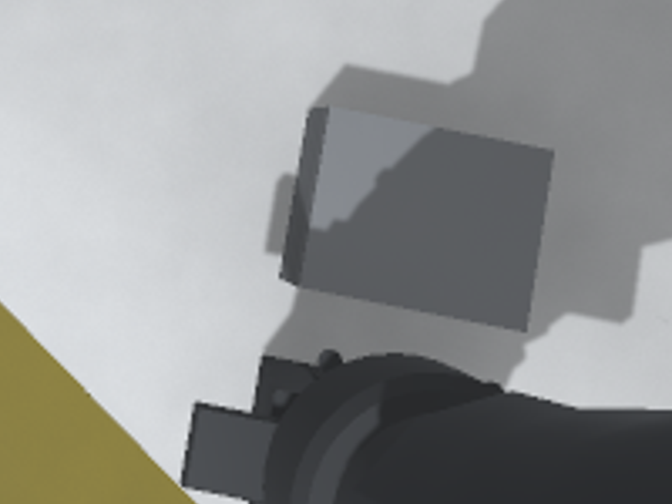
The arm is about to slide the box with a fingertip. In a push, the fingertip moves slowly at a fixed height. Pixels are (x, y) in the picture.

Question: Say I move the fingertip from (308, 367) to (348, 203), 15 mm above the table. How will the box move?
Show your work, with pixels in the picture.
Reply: In the picture, it goes mostly up.
The center of mass is at (412, 216).
The push's line passes left of the center of mass.
Pushing up, left of the center of mass, turns it clockwise.
Answer: It slides, and turns clockwise by about 30° (seen from above).
